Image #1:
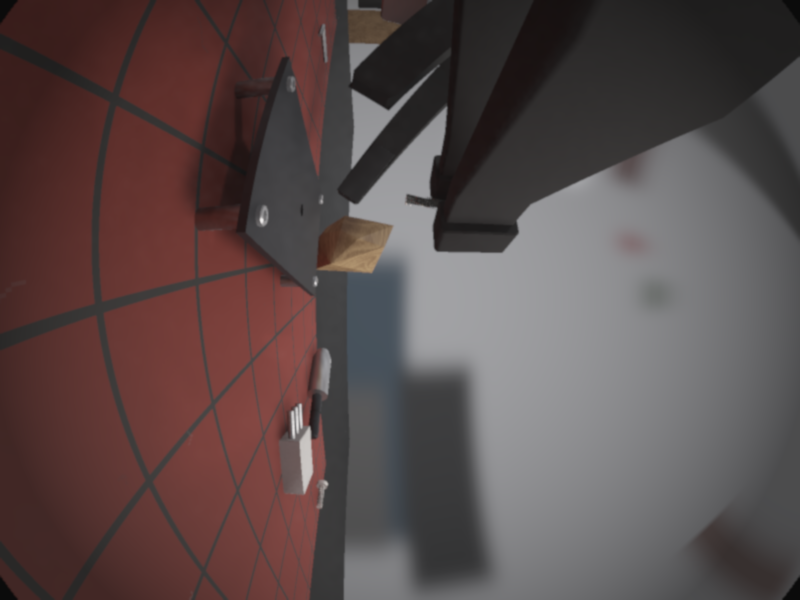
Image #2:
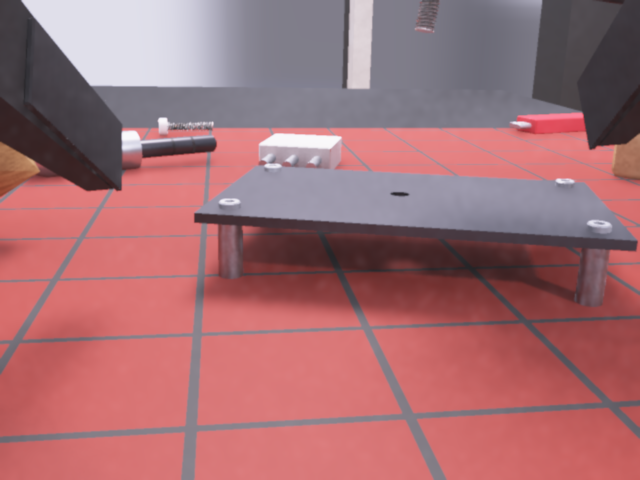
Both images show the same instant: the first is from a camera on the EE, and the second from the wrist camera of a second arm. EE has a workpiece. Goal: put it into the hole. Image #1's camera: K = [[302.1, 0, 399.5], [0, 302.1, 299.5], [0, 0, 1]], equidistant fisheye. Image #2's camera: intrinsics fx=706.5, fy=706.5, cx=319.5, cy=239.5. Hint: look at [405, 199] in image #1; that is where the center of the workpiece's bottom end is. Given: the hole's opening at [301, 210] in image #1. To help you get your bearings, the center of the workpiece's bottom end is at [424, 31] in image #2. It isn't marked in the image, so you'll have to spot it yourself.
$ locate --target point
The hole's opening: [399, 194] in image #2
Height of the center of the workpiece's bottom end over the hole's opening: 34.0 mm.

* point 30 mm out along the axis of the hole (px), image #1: [392, 211]
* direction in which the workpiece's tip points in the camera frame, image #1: [-0.99, -0.16, 0.03]
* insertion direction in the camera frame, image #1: [-0.99, -0.02, -0.12]
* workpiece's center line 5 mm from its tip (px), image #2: [429, 5]
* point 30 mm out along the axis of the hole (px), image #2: [407, 51]
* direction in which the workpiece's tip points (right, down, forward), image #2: [-0.17, 0.97, 0.16]
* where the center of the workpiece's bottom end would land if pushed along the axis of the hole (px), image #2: [414, 198]
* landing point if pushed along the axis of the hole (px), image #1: [301, 197]
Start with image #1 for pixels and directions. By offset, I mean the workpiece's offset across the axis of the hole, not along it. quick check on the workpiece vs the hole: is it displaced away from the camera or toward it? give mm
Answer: toward the camera, 2 mm
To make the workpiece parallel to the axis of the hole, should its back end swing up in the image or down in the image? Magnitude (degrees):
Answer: up, 5 degrees
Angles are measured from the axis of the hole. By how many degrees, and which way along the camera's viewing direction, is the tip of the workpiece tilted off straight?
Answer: 11° away from the camera
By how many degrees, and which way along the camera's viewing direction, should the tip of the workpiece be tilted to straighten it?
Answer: 11° toward the camera
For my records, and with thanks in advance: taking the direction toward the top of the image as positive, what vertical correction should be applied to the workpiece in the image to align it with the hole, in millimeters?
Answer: -4 mm
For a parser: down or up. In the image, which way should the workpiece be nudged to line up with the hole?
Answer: down
